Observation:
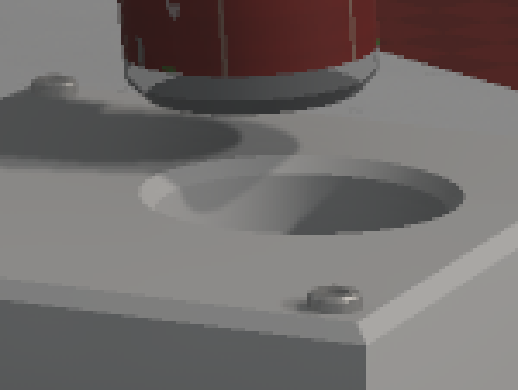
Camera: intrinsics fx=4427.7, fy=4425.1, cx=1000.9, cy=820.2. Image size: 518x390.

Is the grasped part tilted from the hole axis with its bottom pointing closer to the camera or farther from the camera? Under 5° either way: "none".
none
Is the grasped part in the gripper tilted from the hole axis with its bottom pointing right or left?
Right
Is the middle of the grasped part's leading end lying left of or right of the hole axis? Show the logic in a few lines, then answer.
Bottom at (254, 89), hole at (302, 193)
Gap along the axis ≈ 6.2 mm
Pushed straight in, it lands at (254, 146)
Its miss has a component of 46.9 px left
Scale that way ≈ 9.66 px/mm
Offset = 46.9 / 9.66 = 4.9 mm
Answer: Left
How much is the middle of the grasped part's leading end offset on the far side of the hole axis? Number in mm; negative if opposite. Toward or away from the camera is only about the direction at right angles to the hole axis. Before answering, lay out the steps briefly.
Bottom at (254, 89), hole at (302, 193)
Gap along the axis ≈ 6.2 mm
Pushed straight in, it lands at (254, 146)
Its miss has a component of 46.1 px farther from the camera
Scale that way ≈ 2.3 px/mm
Offset = 46.1 / 2.3 = 20.0 mm
Answer: +20.0
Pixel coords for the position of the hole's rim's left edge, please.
(155, 191)
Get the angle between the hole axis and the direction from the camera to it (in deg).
76°
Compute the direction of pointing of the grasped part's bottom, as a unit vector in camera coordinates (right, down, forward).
[0.01, 0.92, 0.38]
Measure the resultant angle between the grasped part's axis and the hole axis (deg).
3°
